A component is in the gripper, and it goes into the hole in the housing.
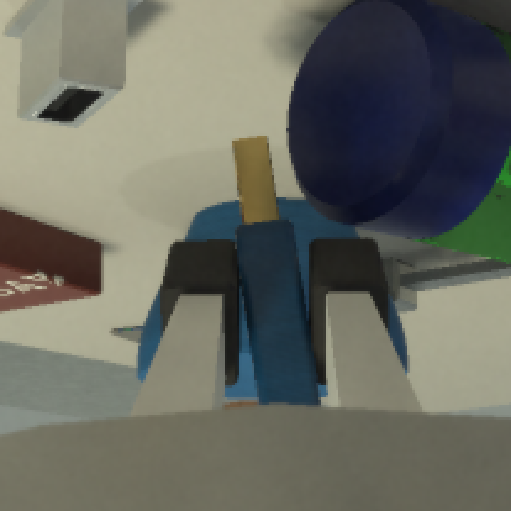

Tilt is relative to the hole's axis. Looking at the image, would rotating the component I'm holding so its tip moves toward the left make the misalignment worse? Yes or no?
Yes
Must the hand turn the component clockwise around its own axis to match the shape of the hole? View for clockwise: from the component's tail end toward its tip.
Yes
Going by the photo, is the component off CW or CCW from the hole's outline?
It's off 29° CCW.
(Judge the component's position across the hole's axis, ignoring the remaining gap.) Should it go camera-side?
No.
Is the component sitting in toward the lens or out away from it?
in
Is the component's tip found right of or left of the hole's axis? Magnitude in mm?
Right, 23.8 mm
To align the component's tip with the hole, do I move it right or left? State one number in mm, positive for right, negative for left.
-23.8
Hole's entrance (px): (69, 105)
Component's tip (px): (250, 153)
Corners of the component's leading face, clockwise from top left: (231, 139), (267, 134), (268, 166), (234, 171)
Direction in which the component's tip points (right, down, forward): [-0.14, -0.96, 0.26]
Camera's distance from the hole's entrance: 18.6 cm
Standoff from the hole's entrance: 7.3 mm
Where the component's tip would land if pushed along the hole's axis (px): (250, 100)
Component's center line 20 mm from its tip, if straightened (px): (251, 303)
